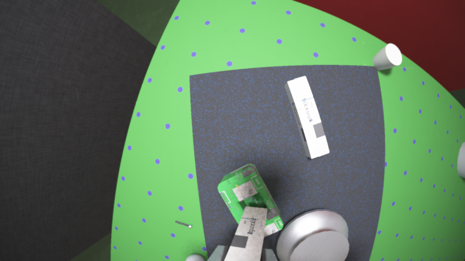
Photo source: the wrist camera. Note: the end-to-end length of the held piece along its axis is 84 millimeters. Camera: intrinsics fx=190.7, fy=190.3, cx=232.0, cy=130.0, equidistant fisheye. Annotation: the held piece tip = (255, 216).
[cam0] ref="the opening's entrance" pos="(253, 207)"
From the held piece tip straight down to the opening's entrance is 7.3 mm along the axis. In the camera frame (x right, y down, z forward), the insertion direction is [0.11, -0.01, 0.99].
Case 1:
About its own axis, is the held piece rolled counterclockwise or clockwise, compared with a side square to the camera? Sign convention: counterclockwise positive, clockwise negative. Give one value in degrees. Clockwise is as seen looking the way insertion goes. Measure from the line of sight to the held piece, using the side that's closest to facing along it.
6.5

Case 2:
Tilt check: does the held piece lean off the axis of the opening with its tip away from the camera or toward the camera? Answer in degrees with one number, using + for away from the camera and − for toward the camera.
-2.7

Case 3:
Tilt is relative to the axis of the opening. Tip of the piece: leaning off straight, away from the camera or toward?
Toward

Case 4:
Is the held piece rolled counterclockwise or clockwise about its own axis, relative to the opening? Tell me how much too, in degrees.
31.6° clockwise

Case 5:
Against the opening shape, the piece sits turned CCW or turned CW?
CW

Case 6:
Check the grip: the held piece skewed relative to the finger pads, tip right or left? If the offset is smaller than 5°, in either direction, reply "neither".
Right

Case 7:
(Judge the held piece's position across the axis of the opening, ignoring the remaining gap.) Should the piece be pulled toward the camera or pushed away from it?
pulled

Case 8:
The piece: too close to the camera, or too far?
Too far
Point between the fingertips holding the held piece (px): (244, 251)
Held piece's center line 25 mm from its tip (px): (252, 229)
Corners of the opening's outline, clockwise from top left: (238, 202), (259, 193), (269, 211), (248, 220)
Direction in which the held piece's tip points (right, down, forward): [0.22, -0.06, 0.97]
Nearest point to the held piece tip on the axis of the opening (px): (253, 210)
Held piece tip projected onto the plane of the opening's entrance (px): (255, 213)
